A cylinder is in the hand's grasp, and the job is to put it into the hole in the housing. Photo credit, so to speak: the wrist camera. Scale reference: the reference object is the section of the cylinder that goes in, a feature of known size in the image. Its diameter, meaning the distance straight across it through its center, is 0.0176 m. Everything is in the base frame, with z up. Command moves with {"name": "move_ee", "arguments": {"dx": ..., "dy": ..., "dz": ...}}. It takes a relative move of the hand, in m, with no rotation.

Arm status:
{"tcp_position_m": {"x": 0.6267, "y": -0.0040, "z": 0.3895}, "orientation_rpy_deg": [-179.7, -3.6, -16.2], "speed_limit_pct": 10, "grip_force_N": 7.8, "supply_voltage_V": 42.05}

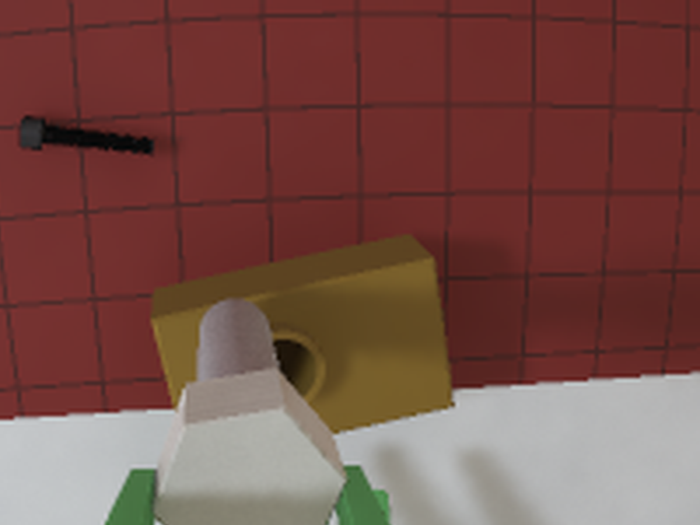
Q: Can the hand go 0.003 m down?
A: {"name": "move_ee", "arguments": {"dx": 0.0000, "dy": 0.0000, "dz": -0.0030}}
